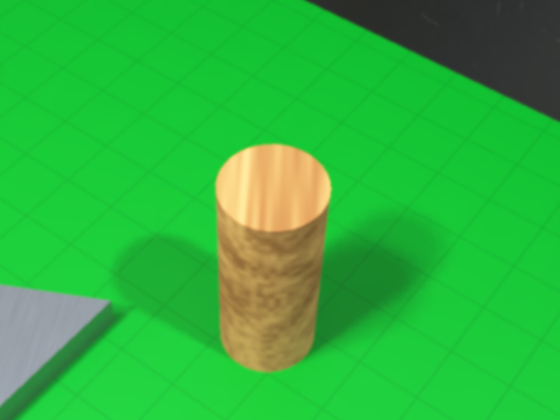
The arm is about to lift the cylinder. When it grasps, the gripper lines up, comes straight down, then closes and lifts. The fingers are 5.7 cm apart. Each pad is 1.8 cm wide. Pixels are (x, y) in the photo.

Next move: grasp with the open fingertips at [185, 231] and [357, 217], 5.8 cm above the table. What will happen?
It's held firmly, and lifts cleanly.
